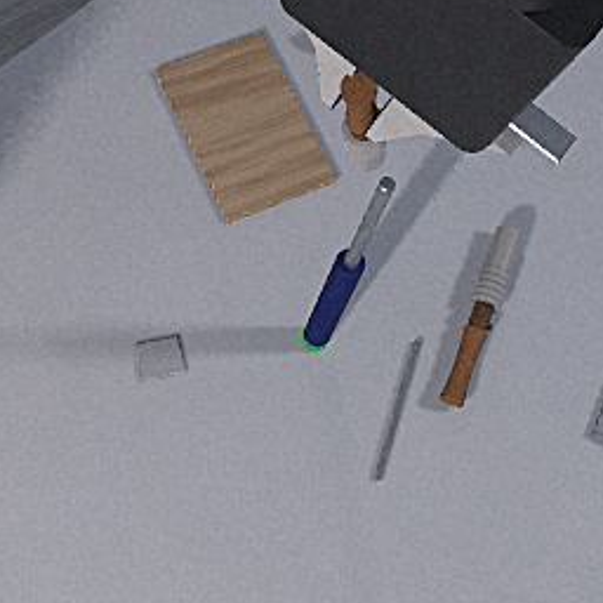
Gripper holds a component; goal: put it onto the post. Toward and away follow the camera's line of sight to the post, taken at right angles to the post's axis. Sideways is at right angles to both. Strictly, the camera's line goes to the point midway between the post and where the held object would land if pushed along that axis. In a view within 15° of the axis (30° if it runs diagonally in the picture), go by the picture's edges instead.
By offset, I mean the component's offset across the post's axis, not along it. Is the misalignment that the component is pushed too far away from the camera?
Yes

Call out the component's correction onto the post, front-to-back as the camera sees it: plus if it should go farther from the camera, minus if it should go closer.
-6 mm
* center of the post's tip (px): (387, 183)

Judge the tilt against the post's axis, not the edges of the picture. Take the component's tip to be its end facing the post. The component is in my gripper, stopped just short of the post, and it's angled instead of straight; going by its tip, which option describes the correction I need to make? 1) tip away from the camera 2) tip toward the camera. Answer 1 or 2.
2

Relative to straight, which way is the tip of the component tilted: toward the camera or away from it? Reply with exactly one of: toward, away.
away

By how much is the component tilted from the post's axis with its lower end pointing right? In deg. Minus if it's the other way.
+6
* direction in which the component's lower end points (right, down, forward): [0.14, 0.18, 0.97]
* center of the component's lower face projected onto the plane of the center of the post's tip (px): (366, 155)
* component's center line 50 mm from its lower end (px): (362, 115)
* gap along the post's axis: 0.2 cm
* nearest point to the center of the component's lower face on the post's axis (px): (388, 181)
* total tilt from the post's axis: 17°
